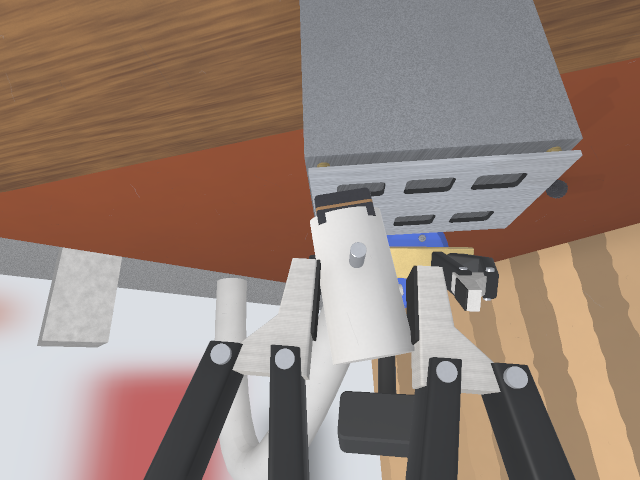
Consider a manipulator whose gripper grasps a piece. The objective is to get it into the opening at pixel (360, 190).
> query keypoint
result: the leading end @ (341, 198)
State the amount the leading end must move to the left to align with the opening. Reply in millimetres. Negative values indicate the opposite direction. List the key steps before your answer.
Leading end at (341, 198), opening at (360, 190)
Gap along the axis ≈ 18.7 mm
Pushed straight in, it lands at (337, 146)
Its miss has a component of 19.2 px to the left
Scale that way ≈ 2.8 px/mm
Offset = 19.2 / 2.8 = 6.9 mm
So: -6.9
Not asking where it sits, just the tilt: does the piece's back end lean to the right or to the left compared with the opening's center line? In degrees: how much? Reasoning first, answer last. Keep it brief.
Leading end at (341, 198)
30 mm back along its center line: (361, 294)
If it were straight, that would be at (348, 295)
The difference has a component of 13.0 px to the right
At about 3.68 px/mm, that's 13.0 / 3.68 = 3.5 mm
Its back end leans asin(3.5 / 30) = 7° that way, so its leading end points to the left
So: 7 degrees right
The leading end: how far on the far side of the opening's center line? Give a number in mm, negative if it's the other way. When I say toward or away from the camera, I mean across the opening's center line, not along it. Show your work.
Leading end at (341, 198), opening at (360, 190)
Gap along the axis ≈ 18.7 mm
Pushed straight in, it lands at (337, 146)
Its miss has a component of 45.8 px nearer to the camera
Scale that way ≈ 1.48 px/mm
Offset = 45.8 / 1.48 = 30.9 mm
So: -30.9
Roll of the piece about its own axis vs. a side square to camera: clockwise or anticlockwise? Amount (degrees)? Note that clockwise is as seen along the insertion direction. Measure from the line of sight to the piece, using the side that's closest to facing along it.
6 degrees clockwise
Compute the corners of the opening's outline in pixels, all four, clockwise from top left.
(336, 185), (386, 181), (383, 195), (337, 198)
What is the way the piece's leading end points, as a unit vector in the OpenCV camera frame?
[-0.16, -0.92, 0.37]
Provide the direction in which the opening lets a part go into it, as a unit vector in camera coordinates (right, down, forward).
[-0.04, -0.93, 0.36]
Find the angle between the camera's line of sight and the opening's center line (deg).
62
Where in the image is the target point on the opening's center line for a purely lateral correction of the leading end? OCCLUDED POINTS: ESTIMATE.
(364, 234)
